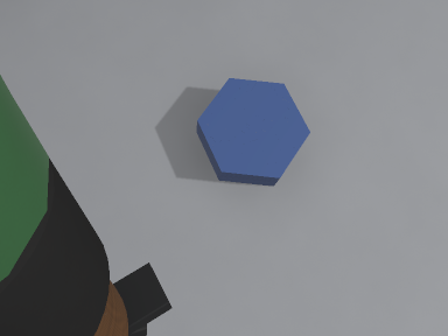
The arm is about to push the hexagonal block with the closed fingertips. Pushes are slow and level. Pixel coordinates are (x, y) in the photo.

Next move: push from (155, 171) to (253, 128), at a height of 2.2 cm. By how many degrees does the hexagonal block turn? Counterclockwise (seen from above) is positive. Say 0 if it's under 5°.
0

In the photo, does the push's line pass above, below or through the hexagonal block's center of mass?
Through it

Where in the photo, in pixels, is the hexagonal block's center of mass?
(251, 131)

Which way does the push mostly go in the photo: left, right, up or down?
right
